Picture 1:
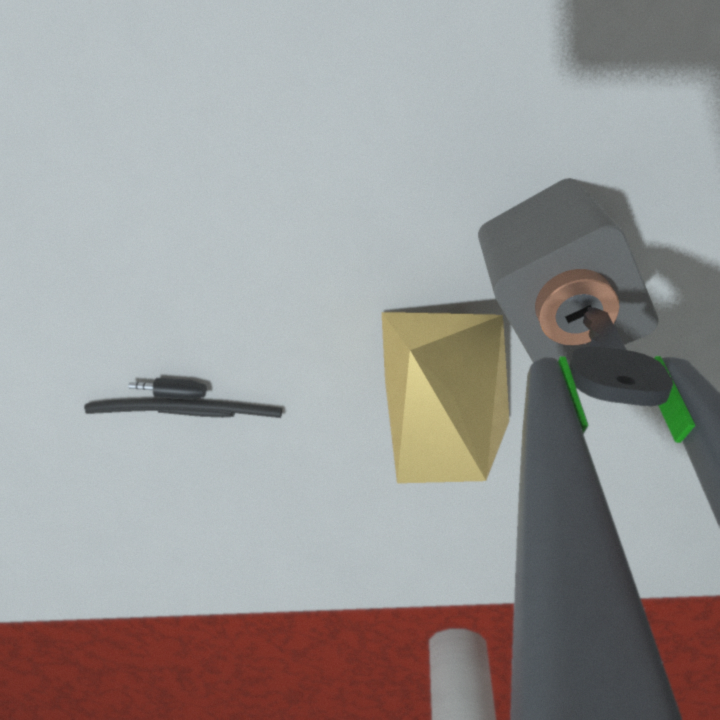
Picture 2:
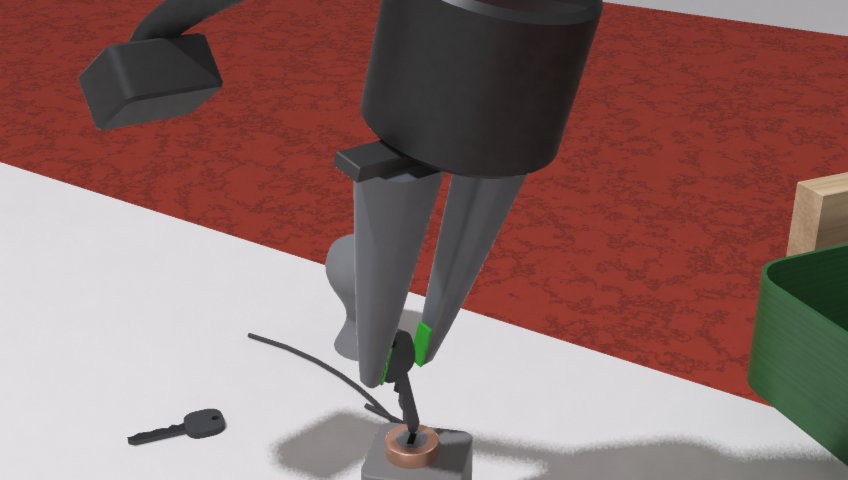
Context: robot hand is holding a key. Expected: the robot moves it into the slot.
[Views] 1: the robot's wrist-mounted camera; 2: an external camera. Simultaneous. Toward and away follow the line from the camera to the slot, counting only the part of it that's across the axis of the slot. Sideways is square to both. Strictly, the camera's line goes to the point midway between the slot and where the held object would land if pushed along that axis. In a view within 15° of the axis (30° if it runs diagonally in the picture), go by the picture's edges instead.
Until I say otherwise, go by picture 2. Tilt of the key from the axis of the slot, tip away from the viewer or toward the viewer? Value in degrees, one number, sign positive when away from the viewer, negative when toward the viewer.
0

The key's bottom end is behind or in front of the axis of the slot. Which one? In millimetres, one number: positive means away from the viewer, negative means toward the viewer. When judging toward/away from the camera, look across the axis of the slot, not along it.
3.1

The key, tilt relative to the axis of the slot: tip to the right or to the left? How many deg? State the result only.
Right, 11 degrees

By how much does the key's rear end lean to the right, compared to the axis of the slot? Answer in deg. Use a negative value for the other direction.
-11

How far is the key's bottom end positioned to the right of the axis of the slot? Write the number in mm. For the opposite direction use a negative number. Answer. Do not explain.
0.5

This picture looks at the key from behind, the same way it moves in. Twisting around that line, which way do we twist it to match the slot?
Counterclockwise.

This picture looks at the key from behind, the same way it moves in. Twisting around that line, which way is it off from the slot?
Clockwise.
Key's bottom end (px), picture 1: (590, 311)
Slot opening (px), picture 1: (579, 314)
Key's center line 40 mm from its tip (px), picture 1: (618, 375)
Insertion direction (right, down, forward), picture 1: [0.08, -0.57, 0.82]
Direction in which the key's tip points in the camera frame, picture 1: [0.22, -0.45, 0.86]
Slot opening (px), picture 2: (411, 438)
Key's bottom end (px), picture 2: (412, 431)
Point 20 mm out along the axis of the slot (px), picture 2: (411, 399)
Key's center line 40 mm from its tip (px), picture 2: (393, 354)
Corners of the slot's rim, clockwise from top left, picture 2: (410, 432), (417, 433), (413, 444), (406, 443)
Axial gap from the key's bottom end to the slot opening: 1.5 mm
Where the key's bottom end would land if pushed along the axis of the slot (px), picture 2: (412, 434)
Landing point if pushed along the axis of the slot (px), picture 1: (589, 308)

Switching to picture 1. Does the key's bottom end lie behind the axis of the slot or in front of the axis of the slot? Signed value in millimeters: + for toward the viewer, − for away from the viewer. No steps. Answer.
0.1
